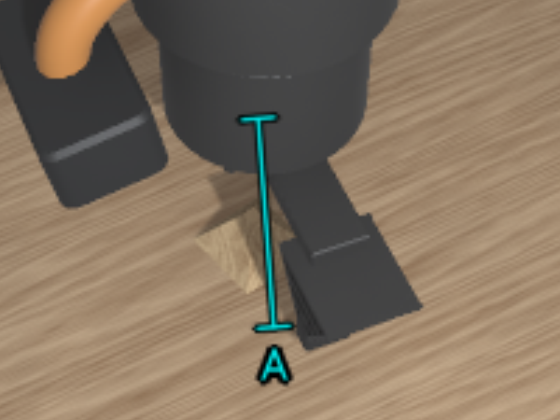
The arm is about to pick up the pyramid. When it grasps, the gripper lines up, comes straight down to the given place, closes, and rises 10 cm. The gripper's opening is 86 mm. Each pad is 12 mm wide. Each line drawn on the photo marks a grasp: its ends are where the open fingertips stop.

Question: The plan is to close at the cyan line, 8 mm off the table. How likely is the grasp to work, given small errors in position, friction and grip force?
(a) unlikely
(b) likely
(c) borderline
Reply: a
